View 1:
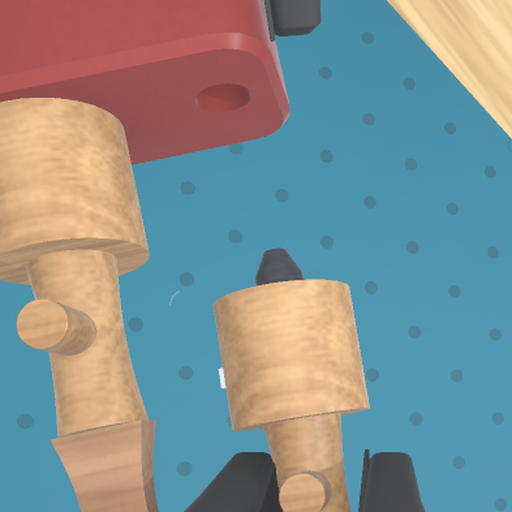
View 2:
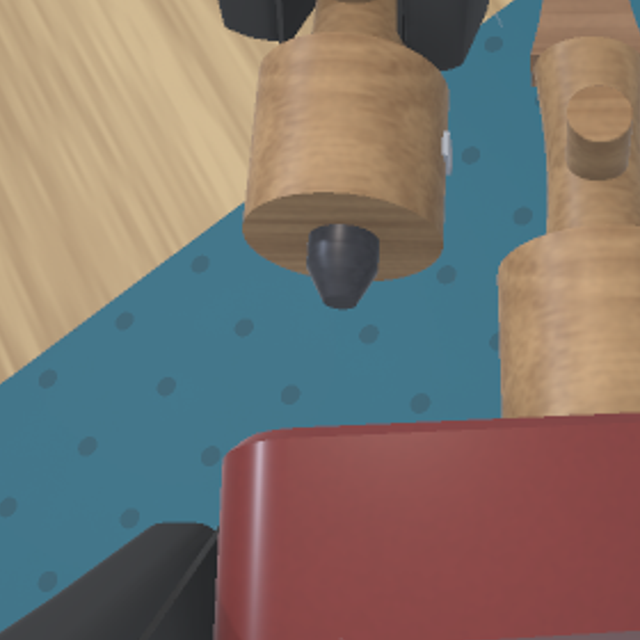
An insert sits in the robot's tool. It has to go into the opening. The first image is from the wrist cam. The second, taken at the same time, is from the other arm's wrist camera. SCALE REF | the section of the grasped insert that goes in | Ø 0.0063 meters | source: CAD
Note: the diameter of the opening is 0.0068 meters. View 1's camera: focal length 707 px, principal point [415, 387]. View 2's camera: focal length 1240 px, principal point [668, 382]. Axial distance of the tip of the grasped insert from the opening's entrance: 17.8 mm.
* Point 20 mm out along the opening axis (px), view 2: [341, 241]
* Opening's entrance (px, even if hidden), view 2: [338, 468]
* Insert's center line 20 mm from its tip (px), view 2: [353, 110]
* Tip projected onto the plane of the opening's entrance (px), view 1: [247, 123]
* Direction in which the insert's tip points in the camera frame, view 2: [0.03, 0.94, -0.35]
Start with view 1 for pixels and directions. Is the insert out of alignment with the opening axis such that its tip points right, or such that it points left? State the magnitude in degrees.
3° right
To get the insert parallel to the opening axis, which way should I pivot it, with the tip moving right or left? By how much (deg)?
3° left
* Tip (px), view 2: [339, 302]
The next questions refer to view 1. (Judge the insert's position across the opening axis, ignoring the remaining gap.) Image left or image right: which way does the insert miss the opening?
Image right
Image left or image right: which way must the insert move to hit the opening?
Image left
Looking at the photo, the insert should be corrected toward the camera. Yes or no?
Yes
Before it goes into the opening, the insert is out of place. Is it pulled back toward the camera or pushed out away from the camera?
Pushed out
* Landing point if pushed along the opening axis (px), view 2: [336, 495]
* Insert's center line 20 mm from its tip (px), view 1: [299, 401]
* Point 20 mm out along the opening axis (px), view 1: [256, 255]
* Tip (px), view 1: [275, 251]
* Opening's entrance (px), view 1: [223, 98]
